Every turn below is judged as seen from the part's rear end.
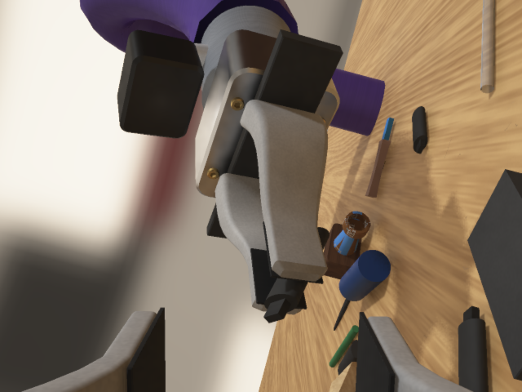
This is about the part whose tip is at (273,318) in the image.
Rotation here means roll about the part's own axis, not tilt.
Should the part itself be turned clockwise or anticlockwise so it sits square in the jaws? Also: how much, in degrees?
Clockwise, 29°
